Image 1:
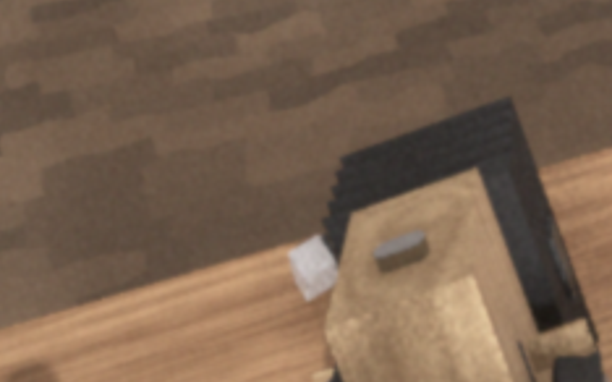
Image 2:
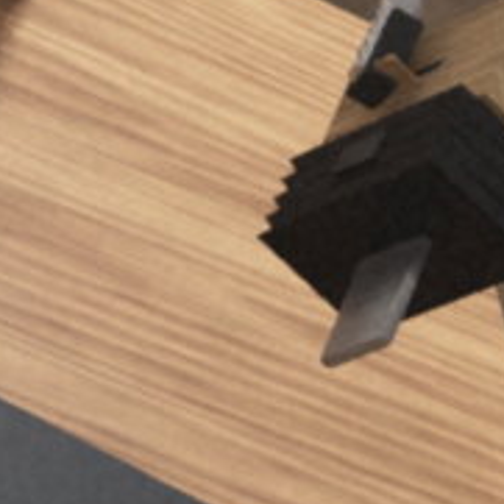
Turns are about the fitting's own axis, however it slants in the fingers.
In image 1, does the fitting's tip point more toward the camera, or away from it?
away

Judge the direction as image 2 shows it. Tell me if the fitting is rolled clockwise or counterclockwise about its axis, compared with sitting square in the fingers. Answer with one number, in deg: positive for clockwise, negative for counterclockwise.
+20
